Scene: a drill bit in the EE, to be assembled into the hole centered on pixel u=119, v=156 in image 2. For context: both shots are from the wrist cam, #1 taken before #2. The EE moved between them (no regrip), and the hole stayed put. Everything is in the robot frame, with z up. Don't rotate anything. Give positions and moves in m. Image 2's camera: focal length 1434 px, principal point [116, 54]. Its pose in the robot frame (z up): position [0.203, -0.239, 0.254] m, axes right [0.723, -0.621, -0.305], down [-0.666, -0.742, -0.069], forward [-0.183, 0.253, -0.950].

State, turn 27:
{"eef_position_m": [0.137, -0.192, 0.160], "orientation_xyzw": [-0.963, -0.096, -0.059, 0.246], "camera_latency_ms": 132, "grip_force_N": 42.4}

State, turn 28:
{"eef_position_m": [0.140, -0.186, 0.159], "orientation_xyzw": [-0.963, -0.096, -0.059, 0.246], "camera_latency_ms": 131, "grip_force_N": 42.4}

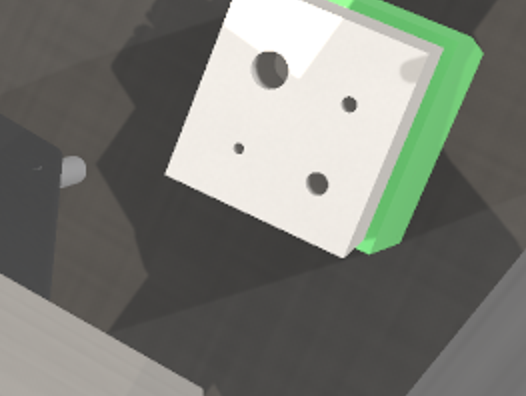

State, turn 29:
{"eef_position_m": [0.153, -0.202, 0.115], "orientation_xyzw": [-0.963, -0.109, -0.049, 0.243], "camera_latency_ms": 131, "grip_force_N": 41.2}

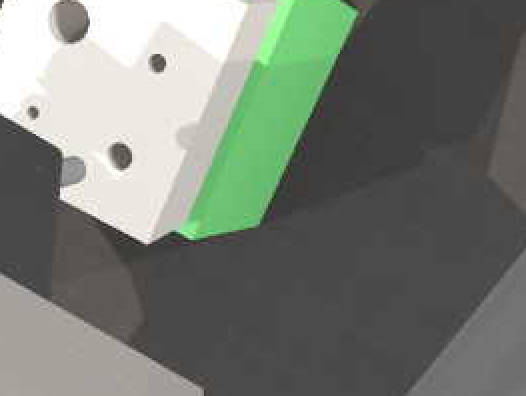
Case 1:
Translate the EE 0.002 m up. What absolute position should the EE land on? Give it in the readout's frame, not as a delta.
[0.153, -0.202, 0.117]
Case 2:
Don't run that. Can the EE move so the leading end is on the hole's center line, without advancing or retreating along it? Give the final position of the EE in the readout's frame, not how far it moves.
[0.152, -0.202, 0.115]
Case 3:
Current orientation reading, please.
[-0.963, -0.109, -0.049, 0.243]
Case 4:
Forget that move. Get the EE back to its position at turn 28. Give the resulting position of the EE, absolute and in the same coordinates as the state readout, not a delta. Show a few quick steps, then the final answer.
Now at [0.153, -0.202, 0.115]
Move by [-0.013, 0.016, 0.044]
x: 0.153 - 0.013 = 0.140
y: -0.202 + 0.016 = -0.186
z: 0.115 + 0.044 = 0.159
=> [0.140, -0.186, 0.159]
